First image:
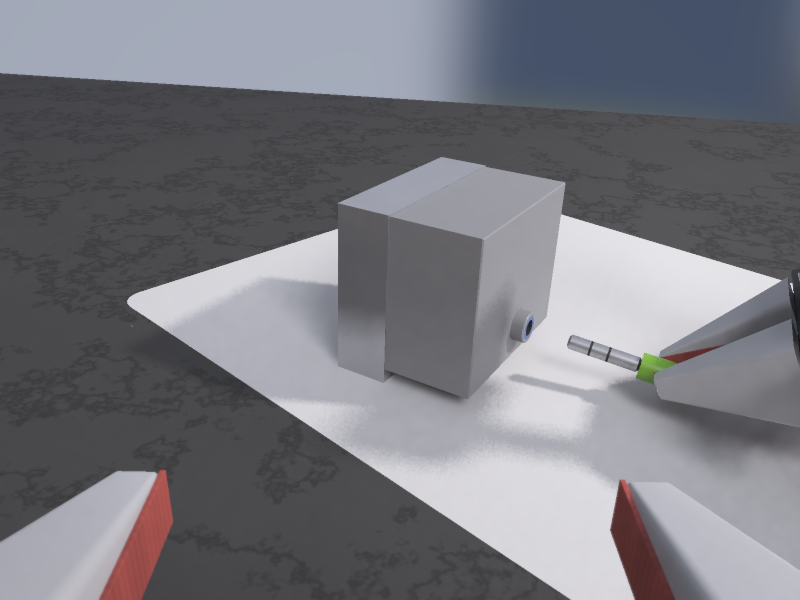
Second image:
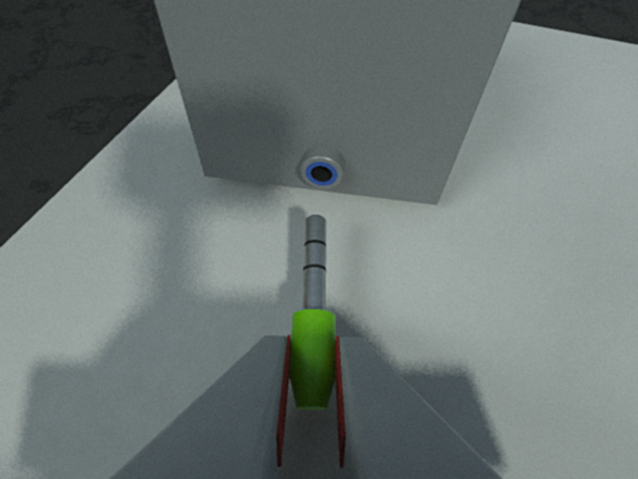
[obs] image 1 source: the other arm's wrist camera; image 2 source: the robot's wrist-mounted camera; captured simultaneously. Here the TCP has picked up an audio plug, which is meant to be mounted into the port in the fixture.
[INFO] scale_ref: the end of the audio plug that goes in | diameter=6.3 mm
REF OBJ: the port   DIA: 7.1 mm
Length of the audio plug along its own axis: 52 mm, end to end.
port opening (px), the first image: (529, 327)
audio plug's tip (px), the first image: (568, 340)
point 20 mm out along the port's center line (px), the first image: (573, 341)
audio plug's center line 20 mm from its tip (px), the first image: (615, 357)
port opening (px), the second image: (321, 173)
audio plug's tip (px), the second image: (315, 218)
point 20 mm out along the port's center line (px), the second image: (311, 222)
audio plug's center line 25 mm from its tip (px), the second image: (314, 298)
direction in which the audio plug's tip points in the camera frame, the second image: [0.02, -0.87, 0.49]
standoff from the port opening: 17.5 mm
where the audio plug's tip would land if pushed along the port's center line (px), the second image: (323, 176)
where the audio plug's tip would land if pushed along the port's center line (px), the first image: (529, 329)
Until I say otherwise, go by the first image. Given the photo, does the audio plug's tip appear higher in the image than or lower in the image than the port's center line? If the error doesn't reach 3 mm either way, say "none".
none
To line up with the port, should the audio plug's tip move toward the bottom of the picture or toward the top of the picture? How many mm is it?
0.6 mm up
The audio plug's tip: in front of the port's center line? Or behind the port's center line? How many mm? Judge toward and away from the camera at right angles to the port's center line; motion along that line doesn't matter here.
1.2 mm behind
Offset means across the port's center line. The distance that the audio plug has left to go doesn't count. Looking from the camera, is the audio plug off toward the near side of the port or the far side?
Far side
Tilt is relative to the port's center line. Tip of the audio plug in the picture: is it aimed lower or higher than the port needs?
higher
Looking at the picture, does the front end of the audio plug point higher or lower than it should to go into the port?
higher
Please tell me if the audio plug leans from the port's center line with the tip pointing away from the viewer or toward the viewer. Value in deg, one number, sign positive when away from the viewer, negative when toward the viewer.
-10
